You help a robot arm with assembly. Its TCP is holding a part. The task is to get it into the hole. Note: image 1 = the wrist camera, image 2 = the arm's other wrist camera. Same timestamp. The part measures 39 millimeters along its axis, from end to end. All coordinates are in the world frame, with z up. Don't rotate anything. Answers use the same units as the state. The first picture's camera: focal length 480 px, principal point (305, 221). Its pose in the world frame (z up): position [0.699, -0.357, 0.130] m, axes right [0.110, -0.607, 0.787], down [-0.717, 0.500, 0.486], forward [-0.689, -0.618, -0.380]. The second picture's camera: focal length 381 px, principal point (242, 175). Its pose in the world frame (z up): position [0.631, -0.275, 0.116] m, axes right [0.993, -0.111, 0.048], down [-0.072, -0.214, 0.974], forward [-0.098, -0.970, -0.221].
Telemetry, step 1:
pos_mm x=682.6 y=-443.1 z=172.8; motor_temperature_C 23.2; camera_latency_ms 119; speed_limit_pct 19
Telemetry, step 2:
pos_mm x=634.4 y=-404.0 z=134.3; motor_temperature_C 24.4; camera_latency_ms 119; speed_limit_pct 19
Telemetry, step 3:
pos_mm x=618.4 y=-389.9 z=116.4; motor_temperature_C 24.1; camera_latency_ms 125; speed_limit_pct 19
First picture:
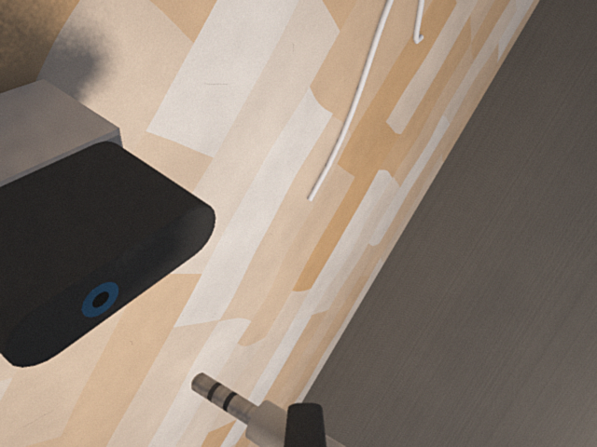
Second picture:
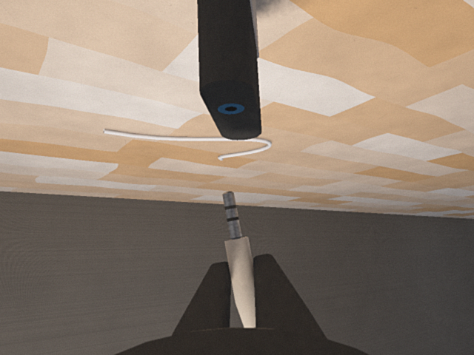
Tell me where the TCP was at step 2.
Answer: x=634.4 y=-404.0 z=134.3
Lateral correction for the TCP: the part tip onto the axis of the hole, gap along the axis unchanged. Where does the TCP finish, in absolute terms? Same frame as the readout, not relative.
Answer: x=620.6 y=-388.8 z=116.4
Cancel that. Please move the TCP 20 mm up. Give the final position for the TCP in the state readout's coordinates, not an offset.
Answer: x=618.4 y=-389.9 z=136.4
